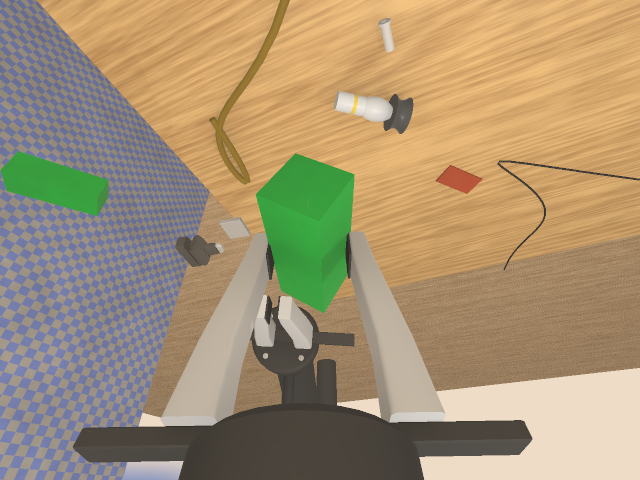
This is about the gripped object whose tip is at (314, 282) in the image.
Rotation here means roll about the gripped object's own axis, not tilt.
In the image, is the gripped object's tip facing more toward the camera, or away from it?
Away
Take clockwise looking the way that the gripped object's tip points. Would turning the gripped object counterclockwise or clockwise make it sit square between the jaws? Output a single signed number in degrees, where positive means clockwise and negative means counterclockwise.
-31
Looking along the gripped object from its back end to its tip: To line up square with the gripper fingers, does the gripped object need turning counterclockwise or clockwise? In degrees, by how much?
Counterclockwise, 31°
